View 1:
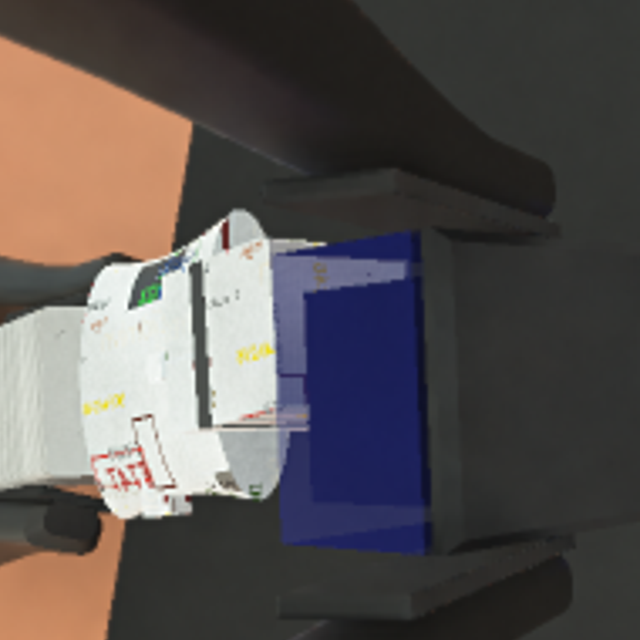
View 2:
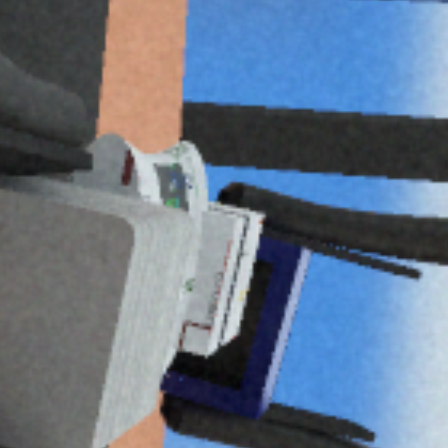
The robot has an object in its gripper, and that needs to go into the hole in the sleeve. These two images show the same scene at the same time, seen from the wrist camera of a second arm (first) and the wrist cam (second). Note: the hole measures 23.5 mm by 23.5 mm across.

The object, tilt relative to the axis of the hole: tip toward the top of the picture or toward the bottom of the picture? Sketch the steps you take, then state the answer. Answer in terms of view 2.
Tip at (192, 260)
50 mm back along its center line: (107, 286)
If it were straight, that would be at (132, 252)
The difference has a component of 33.7 px toward the bottom of the picture
At about 7.63 px/mm, that's 33.7 / 7.63 = 4.4 mm
Its back end leans asin(4.4 / 50) = 5° that way, so its tip points toward the top of the picture
=> up
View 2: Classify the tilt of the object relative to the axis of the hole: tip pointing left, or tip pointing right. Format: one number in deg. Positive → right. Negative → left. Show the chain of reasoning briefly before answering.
Tip at (192, 260)
50 mm back along its center line: (107, 286)
If it were straight, that would be at (132, 252)
The difference has a component of 25.6 px left
At about 7.46 px/mm, that's 25.6 / 7.46 = 3.4 mm
Its back end leans asin(3.4 / 50) = 4° that way, so its tip points right
=> 4
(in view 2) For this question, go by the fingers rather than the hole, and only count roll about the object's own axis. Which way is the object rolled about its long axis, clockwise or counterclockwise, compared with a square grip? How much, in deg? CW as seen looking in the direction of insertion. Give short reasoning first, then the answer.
Across its tip, its midline runs from (180, 316) to (204, 202)
Square in the fingers, that would run from (196, 318) to (188, 201)
So it's rolled about 17° clockwise
=> 17° clockwise
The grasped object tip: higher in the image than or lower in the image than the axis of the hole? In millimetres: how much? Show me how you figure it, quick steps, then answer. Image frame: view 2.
Tip at (192, 260), hole at (194, 309)
Gap along the axis ≈ 9.7 mm
Pushed straight in, it lands at (200, 261)
Its miss has a component of 48.5 px toward the top of the picture
Scale that way ≈ 5.59 px/mm
Offset = 48.5 / 5.59 = 8.7 mm
=> 8.7 mm higher
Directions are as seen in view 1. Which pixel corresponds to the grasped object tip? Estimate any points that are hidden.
(345, 325)
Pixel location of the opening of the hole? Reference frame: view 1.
(390, 393)
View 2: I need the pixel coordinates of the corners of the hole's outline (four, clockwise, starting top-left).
(149, 229), (274, 263), (239, 391), (115, 355)
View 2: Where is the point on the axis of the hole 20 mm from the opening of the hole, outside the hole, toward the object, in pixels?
(175, 312)
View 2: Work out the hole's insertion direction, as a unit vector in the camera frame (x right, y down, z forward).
[0.18, 0.00, 0.98]
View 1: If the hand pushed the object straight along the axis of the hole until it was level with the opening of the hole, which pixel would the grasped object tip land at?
(395, 320)
